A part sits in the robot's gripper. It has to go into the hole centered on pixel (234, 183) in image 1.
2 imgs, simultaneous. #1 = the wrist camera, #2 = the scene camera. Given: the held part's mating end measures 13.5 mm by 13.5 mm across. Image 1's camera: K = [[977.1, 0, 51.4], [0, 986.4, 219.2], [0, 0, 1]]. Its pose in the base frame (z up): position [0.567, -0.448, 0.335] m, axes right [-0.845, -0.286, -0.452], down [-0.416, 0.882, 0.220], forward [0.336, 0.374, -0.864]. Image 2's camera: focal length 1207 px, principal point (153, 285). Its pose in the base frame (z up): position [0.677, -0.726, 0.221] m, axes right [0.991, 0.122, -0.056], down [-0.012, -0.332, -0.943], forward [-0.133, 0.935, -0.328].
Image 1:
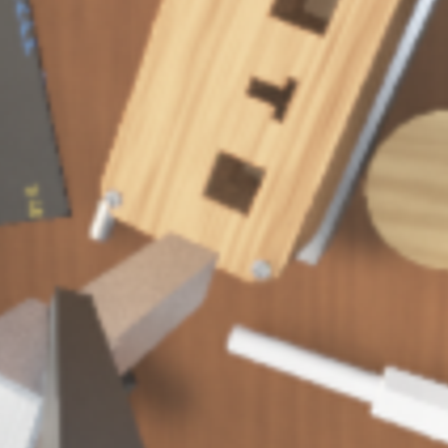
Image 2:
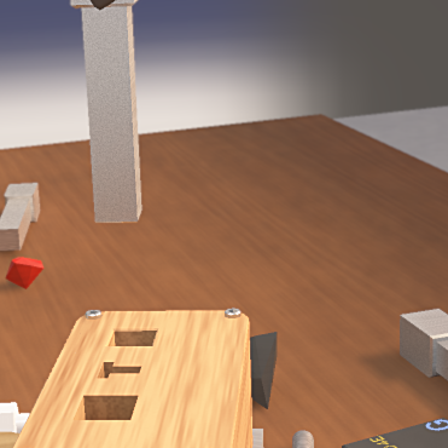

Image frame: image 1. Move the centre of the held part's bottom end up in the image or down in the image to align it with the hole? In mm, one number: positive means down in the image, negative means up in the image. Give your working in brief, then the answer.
Tip at (186, 266), hole at (234, 183)
Gap along the axis ≈ 36.2 mm
Pushed straight in, it lands at (230, 231)
Its miss has a component of 48.4 px down in the image
Scale that way ≈ 3.56 px/mm
Offset = 48.4 / 3.56 = 13.6 mm
Answer: -13.6

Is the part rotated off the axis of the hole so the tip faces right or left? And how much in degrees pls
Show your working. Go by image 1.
Tip at (186, 266)
50 mm back along its center line: (101, 332)
If it were straight, that would be at (104, 331)
The difference has a component of 2.6 px left
At about 4.61 px/mm, that's 2.6 / 4.61 = 0.6 mm
Its tail end leans asin(0.6 / 50) = 1° that way, so its tip points right
Answer: right, 1 degree

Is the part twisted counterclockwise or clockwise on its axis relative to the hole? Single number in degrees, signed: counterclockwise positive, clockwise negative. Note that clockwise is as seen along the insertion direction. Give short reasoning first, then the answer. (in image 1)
Across its tip, its midline runs from (162, 255) to (211, 277)
Matched to the hole, that would run from (162, 254) to (211, 278)
So it's rolled about 2° counterclockwise
Answer: 2
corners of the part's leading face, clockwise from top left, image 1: (170, 230), (220, 252), (203, 301), (154, 279)
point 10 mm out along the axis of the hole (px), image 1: (223, 190)
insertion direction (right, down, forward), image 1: [0.45, -0.22, 0.86]
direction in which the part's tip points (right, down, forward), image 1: [0.46, -0.22, 0.86]
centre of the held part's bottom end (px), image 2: (118, 217)
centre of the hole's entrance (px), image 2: (132, 337)
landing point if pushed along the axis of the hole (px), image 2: (126, 322)

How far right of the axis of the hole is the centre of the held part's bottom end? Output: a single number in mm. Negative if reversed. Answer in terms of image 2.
-1.8

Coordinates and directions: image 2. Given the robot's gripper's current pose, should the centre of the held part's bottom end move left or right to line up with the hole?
right

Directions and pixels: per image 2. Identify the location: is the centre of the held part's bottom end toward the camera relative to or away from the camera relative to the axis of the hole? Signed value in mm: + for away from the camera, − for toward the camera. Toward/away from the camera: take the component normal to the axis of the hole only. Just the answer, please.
13.5

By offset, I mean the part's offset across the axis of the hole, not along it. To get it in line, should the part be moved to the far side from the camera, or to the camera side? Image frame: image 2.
To the camera side, 13.5 mm.
